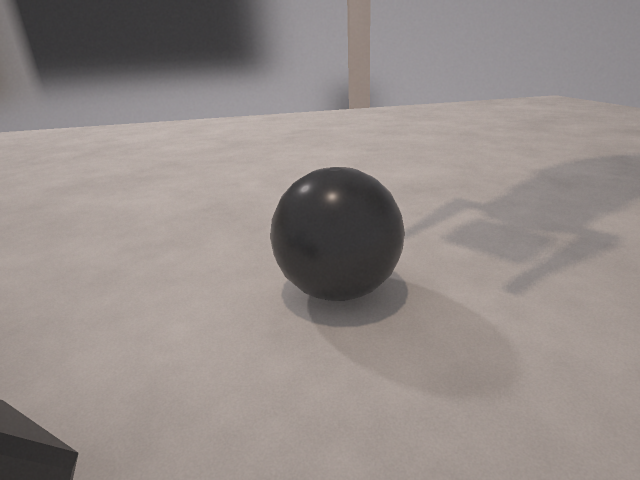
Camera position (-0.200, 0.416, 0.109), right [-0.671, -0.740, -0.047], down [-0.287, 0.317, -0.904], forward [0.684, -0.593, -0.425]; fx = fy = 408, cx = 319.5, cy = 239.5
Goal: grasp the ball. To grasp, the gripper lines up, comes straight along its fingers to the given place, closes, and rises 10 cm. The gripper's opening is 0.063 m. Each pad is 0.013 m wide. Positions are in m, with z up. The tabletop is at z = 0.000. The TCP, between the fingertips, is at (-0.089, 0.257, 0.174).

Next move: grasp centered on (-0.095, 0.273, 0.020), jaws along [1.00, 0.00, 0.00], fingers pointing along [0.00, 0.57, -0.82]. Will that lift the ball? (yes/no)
no

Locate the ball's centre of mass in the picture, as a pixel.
(336, 234)
